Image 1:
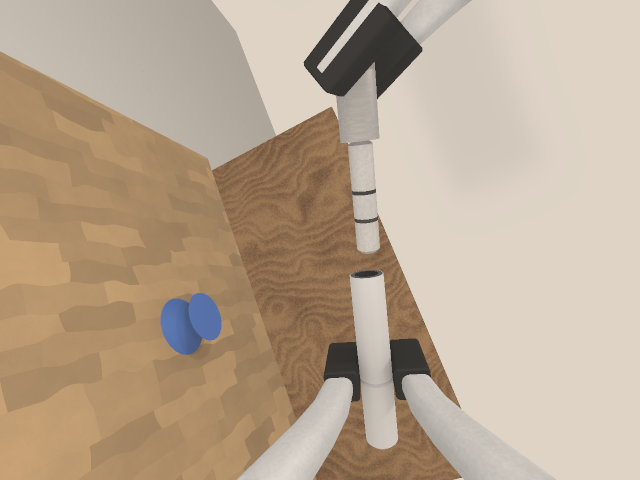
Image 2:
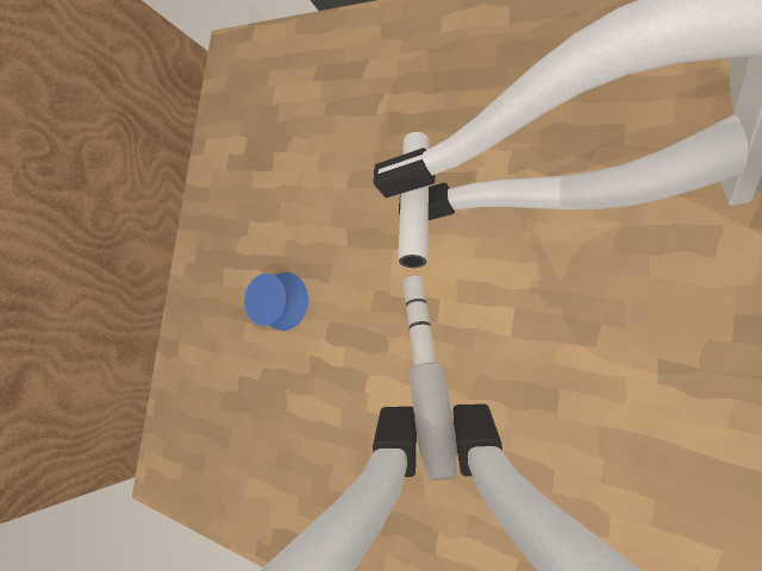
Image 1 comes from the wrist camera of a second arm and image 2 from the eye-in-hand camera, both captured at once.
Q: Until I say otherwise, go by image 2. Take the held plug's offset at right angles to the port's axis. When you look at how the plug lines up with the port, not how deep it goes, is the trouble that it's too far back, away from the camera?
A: No

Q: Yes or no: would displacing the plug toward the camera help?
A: No

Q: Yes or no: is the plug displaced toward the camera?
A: Yes

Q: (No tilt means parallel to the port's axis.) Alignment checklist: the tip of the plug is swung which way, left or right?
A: left

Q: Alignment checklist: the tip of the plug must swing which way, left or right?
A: right

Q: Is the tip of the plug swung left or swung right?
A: It's swung left.

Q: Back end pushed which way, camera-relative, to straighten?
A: Away from the camera.
